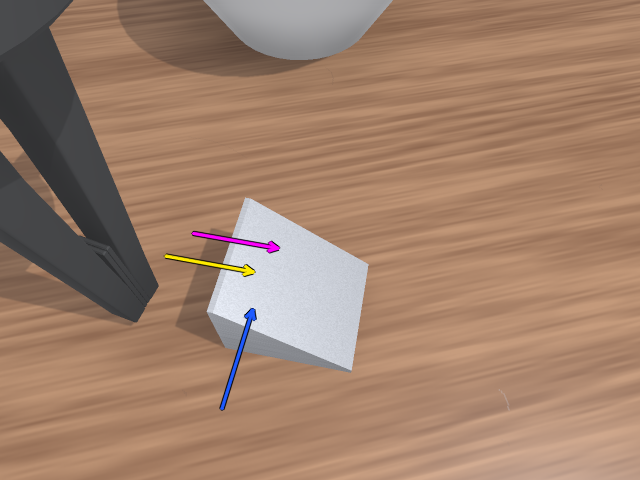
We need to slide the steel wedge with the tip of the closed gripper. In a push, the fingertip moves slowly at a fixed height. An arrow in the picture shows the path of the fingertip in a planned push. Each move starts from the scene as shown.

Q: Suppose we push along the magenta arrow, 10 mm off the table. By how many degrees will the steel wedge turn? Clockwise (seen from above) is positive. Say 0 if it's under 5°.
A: 24

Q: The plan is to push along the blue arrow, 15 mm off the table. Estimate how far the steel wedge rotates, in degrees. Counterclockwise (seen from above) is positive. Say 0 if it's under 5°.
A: -19
